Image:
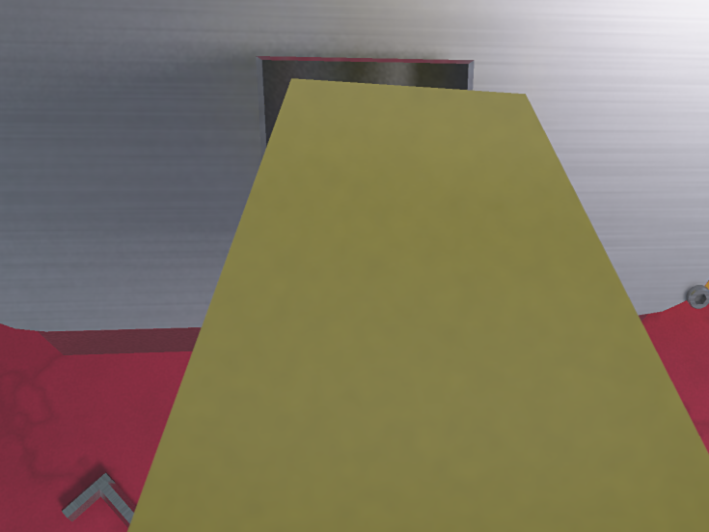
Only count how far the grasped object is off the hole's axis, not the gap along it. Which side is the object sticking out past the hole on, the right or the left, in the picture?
right

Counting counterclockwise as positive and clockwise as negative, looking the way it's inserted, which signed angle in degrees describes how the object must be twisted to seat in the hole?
3°

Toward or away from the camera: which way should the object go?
Away from the camera
